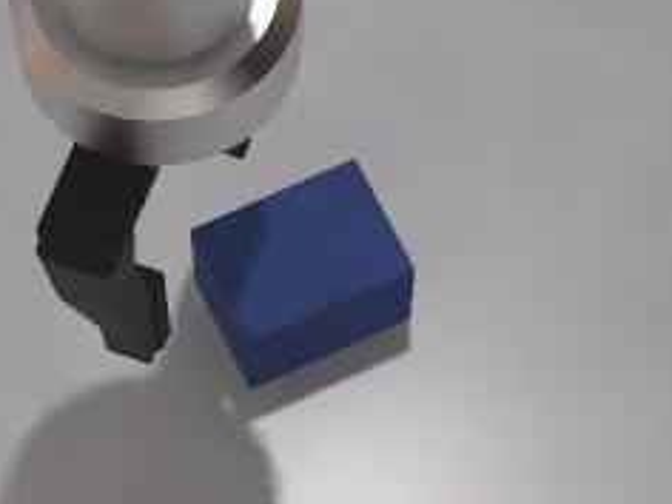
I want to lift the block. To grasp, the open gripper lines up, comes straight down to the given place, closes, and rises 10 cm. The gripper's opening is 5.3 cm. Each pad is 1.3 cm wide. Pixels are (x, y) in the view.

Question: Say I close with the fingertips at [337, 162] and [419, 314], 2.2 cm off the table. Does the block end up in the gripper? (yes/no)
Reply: yes
